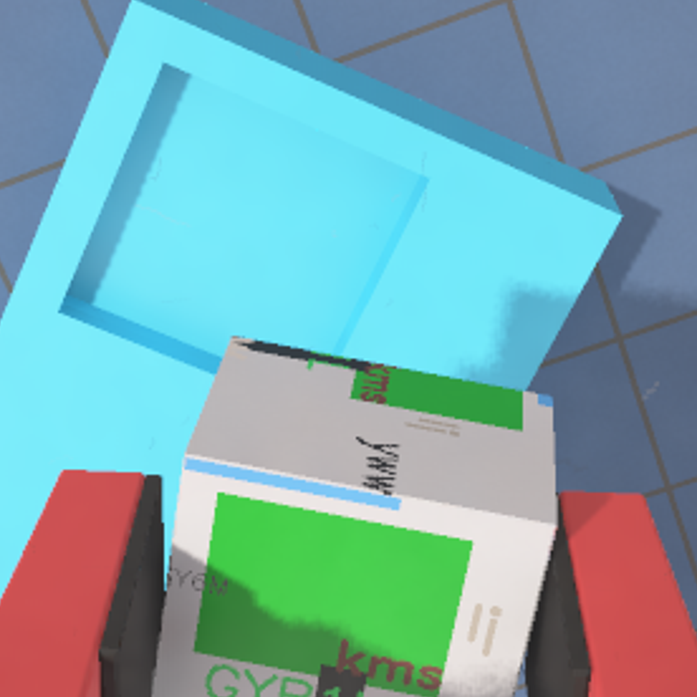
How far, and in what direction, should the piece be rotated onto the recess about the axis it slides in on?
15 degrees clockwise

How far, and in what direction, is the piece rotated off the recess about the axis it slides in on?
15 degrees counterclockwise

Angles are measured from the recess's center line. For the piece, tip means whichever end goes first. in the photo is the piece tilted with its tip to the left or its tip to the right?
right

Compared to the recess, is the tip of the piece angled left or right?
Right.

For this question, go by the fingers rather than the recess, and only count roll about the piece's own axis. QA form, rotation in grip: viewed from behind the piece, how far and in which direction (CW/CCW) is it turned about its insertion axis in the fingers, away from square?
7° CW

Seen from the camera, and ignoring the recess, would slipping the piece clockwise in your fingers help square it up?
No

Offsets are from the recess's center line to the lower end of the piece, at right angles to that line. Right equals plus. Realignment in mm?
-13.9 mm

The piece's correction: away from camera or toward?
Toward the camera.

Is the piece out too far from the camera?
Yes
